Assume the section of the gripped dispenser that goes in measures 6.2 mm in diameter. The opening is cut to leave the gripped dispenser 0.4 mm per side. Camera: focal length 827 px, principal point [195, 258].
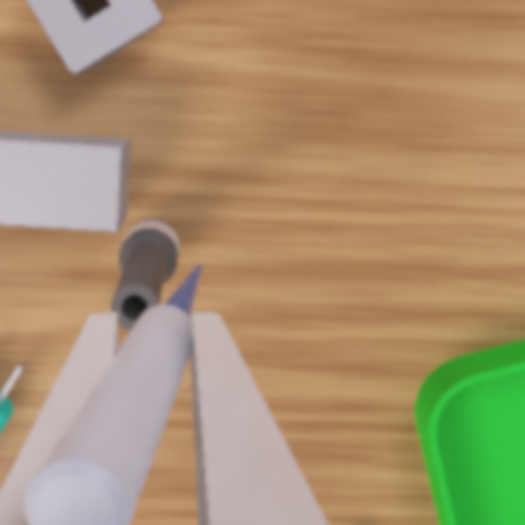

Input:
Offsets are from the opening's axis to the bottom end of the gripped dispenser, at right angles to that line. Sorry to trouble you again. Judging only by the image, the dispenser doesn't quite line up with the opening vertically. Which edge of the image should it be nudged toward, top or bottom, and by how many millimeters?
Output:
Bottom, 18.3 mm
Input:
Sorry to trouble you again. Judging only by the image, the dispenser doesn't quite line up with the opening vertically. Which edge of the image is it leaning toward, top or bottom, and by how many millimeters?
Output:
Top, 18.3 mm
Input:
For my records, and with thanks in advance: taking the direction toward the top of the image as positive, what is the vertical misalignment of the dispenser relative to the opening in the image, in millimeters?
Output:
+18.3 mm
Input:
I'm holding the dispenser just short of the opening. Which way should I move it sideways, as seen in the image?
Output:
Left.
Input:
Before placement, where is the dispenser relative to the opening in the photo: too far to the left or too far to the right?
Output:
It's too far to the right.
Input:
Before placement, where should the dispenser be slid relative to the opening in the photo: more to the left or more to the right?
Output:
It should be slid more to the left.
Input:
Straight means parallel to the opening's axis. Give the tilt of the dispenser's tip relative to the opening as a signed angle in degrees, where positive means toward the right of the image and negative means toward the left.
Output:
+6°
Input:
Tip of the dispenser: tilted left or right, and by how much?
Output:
Right by 6°
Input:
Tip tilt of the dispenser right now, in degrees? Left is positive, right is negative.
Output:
-6°
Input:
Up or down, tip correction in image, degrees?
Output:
Up 2°
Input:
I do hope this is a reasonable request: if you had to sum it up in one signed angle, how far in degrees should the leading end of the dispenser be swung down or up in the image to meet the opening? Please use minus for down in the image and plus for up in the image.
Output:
+2°
